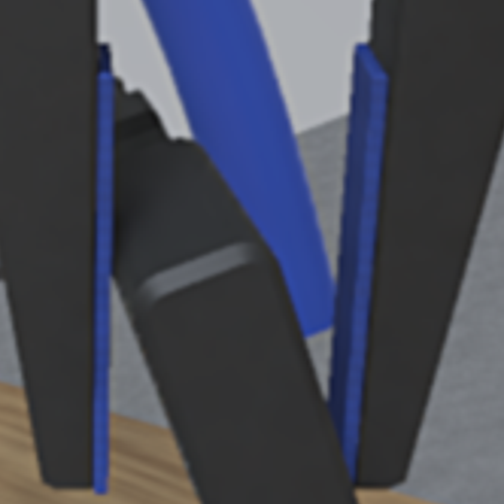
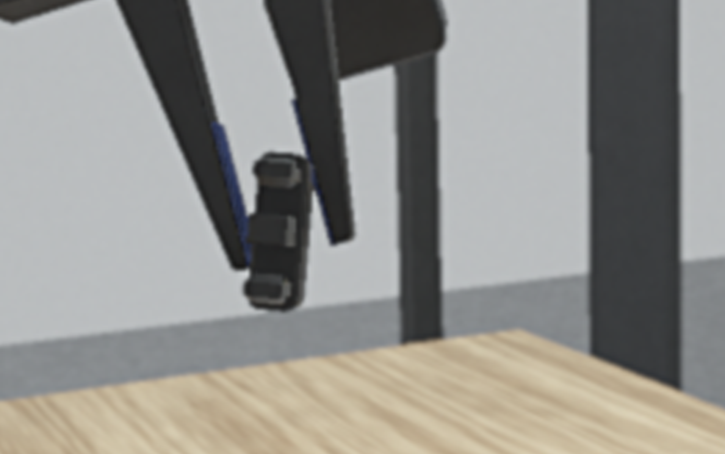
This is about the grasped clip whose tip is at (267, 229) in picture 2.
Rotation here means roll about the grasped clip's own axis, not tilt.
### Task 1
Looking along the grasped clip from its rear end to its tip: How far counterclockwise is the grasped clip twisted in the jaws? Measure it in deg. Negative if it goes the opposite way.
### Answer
20
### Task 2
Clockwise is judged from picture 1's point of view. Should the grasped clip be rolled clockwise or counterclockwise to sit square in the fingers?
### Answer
Clockwise
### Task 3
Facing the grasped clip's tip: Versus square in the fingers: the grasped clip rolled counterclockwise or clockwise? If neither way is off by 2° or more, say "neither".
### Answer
Clockwise
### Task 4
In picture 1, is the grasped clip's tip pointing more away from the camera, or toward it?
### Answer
Away
